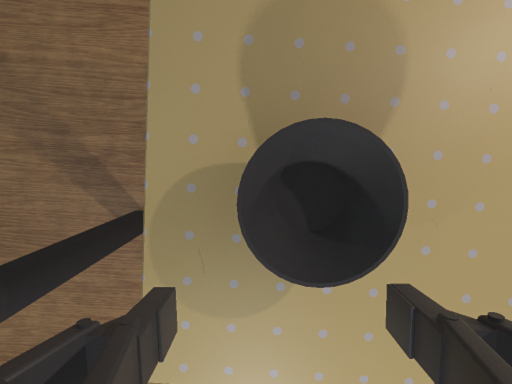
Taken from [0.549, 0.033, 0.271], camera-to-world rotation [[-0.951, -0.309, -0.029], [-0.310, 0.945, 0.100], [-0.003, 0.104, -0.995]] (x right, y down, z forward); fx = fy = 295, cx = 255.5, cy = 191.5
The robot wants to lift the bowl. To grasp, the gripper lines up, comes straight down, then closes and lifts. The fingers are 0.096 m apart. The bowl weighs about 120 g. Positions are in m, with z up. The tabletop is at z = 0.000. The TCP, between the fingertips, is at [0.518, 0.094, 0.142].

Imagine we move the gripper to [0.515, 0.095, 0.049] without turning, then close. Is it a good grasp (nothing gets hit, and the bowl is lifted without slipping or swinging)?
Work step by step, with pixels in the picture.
Open fingertips: [212, 252] and [336, 250]
Their height above the table: 0.049 m
Way in: clear.
The fingers overlap it by 0.006 m from their tips.
Width at the pads: 0.028 m
Once gripped, the pads press on it about 20° from head-on.
Weight: about 120 g
Center of mass: [314, 200], 0.060 m horizontally from the middle of where it's gripped
That's more twist than the pads can resist.
Answer: No.

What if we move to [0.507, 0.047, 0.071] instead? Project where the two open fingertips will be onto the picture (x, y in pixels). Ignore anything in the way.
[239, 201] and [379, 199]

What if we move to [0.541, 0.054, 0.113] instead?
[171, 203] and [348, 200]
